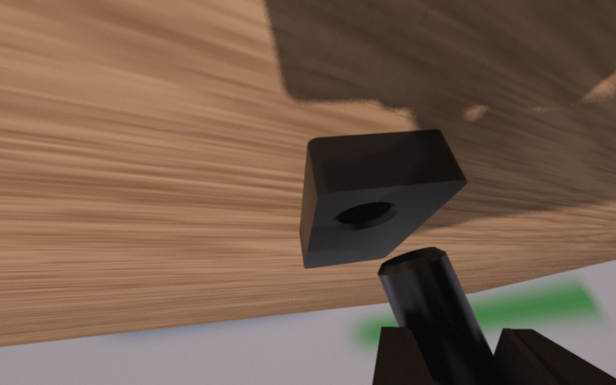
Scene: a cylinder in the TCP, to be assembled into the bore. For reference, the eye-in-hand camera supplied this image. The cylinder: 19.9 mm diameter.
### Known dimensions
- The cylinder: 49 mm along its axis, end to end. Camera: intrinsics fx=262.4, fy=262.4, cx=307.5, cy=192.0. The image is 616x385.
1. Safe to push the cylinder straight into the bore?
No. Swing the cylinder's tail end 6° left and 20° toward the camera, pivoting on its leading end. Move the cylinder 9.5 mm left and 10.0 mm away from the camera. Then push it straight in.
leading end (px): [407, 256]
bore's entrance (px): [364, 217]
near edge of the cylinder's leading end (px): [411, 259]
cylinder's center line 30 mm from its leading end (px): [453, 364]
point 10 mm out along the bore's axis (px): [371, 243]
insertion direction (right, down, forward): [-0.14, -0.86, 0.49]
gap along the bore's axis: 18.7 mm
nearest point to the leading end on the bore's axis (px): [378, 269]
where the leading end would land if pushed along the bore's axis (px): [388, 199]
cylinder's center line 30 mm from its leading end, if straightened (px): [449, 381]
